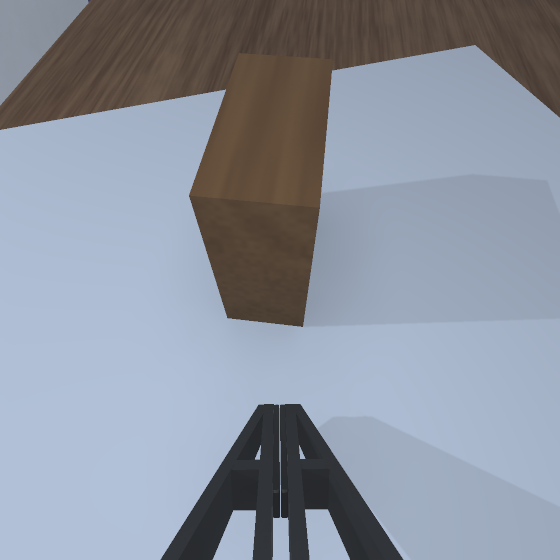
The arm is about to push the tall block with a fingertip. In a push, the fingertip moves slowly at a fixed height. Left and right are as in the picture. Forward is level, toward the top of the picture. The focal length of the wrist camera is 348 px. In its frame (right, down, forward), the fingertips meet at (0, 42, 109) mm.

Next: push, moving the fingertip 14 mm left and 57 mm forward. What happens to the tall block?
It slides, and turns clockwise by about 10° (seen from above).

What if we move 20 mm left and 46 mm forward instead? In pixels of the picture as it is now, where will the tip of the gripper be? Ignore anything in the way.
(226, 287)

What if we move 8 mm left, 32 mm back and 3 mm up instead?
(249, 542)

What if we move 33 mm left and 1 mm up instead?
(173, 414)
